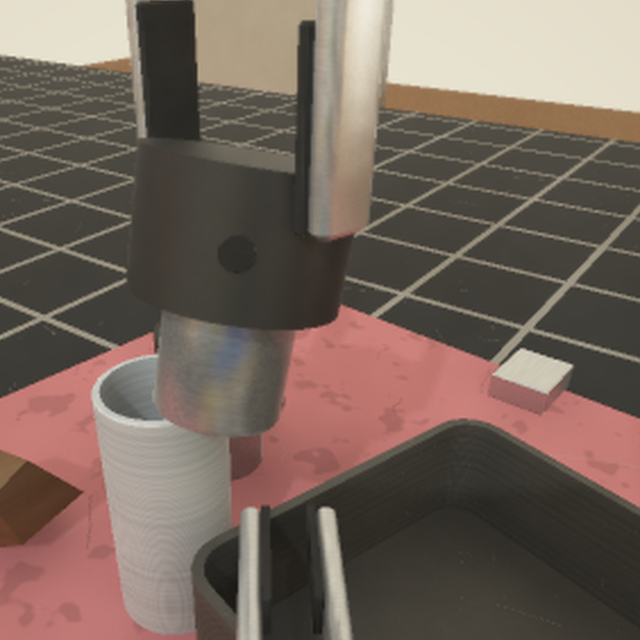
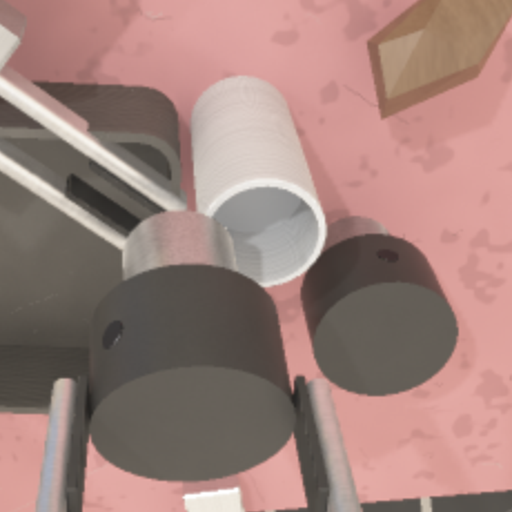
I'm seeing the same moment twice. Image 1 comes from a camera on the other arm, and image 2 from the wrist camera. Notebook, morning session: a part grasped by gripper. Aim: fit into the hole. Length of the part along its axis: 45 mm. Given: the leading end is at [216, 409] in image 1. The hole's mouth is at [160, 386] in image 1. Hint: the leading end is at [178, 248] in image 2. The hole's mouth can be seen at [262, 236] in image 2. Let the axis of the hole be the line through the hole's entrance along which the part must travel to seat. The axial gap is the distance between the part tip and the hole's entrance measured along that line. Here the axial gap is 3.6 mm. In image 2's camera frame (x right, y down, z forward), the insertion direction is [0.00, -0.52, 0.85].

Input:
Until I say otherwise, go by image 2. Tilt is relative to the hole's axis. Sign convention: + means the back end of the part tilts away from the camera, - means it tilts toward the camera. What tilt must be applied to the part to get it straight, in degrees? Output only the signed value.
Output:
-14
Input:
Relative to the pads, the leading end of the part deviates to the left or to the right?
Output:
left
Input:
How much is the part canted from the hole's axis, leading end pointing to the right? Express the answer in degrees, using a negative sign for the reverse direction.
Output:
0
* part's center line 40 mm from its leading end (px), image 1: [248, 187]
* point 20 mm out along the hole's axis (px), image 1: [151, 296]
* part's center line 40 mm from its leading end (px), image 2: [190, 406]
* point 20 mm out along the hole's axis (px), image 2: [273, 288]
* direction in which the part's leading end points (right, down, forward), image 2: [-0.04, -0.71, 0.70]
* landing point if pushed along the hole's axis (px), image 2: [177, 240]
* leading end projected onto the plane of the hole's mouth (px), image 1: [217, 425]
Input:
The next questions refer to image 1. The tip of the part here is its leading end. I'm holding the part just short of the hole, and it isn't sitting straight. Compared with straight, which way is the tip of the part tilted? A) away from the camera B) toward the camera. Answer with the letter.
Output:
B
